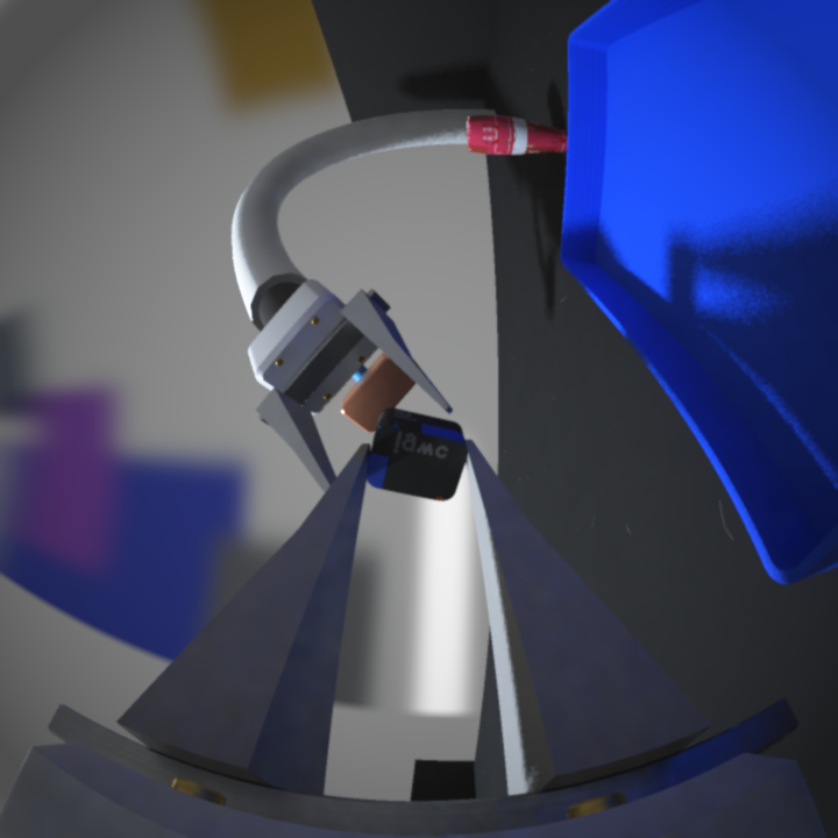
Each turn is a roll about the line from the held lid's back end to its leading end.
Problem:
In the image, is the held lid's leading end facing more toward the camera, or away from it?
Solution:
Away
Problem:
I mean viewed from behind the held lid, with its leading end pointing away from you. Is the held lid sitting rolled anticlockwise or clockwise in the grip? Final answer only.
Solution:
Clockwise
